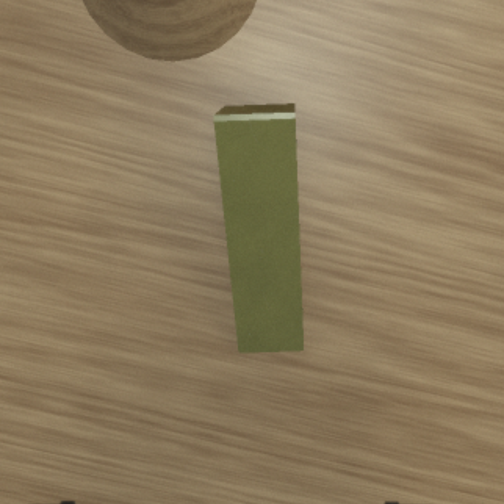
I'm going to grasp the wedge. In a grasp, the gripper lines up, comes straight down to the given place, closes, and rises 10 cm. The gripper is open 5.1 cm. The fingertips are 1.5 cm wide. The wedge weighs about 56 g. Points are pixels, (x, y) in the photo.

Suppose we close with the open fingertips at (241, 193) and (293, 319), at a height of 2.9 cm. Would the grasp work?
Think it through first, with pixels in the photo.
Way in: a finger hits the wedge at (248, 173).
Answer: No
